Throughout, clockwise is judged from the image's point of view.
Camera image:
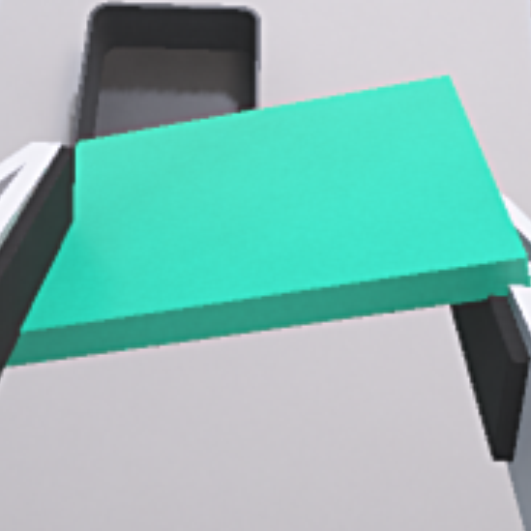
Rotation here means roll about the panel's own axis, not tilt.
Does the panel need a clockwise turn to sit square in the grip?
Yes
